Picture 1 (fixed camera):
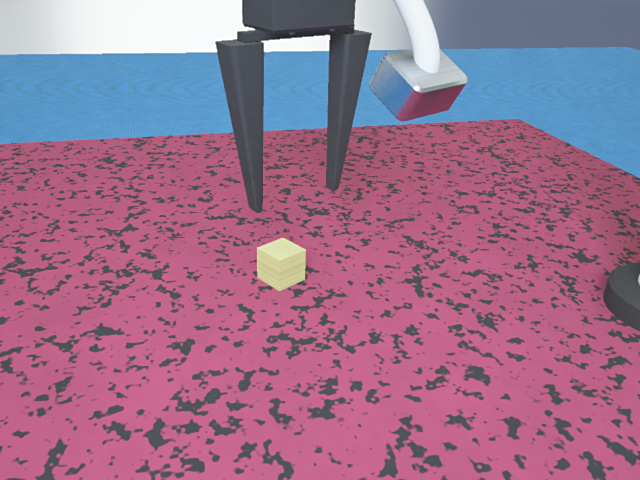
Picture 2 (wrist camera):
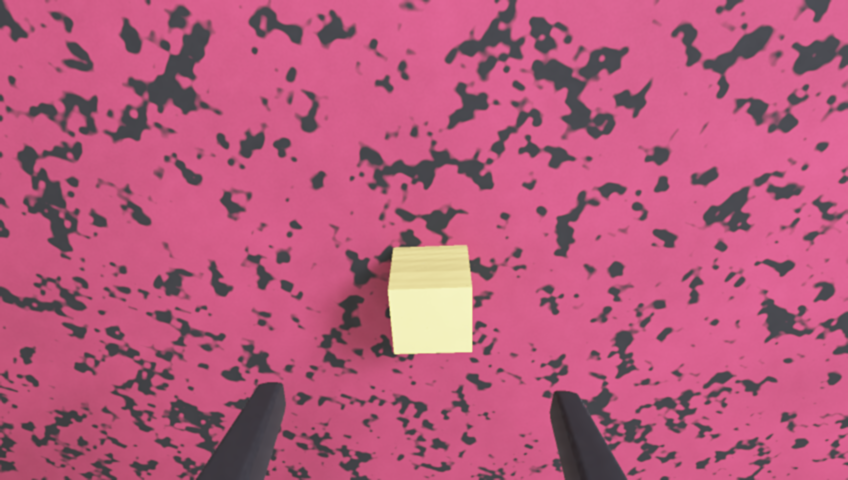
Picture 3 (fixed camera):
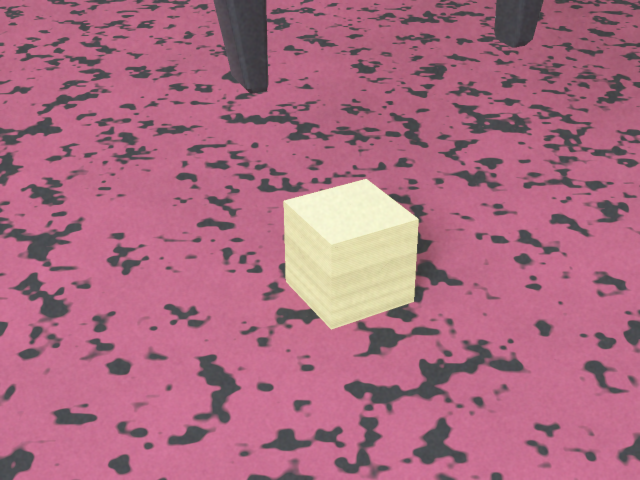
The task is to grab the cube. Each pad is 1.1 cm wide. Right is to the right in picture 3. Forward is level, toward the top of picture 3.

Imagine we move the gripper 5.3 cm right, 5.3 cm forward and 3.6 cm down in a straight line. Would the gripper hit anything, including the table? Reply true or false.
false
